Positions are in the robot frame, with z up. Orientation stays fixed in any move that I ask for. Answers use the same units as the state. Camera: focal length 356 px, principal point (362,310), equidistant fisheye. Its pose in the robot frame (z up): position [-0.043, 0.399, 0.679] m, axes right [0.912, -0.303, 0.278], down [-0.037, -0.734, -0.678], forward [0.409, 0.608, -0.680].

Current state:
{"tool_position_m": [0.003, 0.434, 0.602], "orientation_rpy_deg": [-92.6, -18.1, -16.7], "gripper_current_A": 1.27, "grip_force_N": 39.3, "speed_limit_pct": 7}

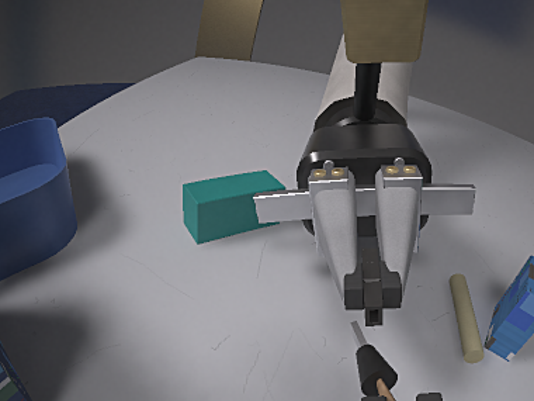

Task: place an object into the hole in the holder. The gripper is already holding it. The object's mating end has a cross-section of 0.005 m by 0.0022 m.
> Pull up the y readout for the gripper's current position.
0.434 m
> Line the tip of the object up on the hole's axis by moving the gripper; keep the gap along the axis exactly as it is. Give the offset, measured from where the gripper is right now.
[0.005, -0.001, 0.006]
